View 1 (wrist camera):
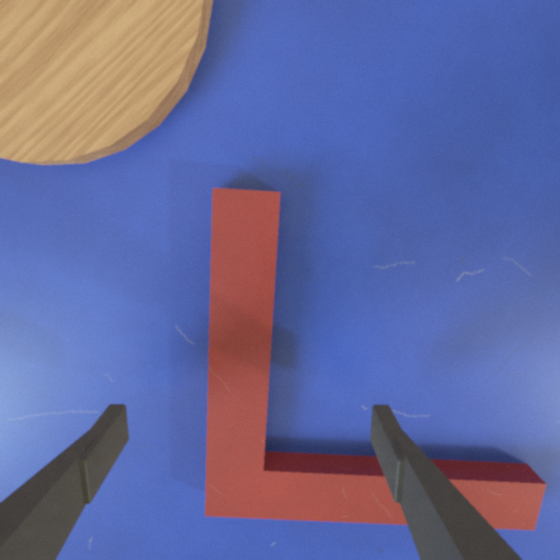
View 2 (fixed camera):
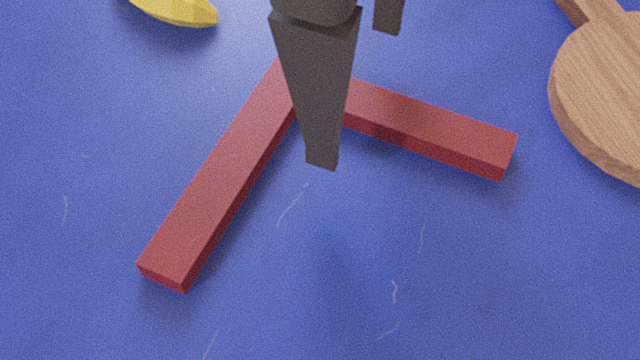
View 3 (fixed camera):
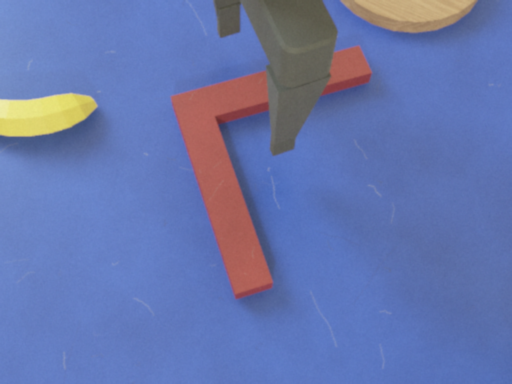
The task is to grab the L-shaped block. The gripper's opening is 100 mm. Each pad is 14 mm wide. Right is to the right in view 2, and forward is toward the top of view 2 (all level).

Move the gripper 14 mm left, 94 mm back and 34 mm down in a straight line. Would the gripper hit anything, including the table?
Yes.
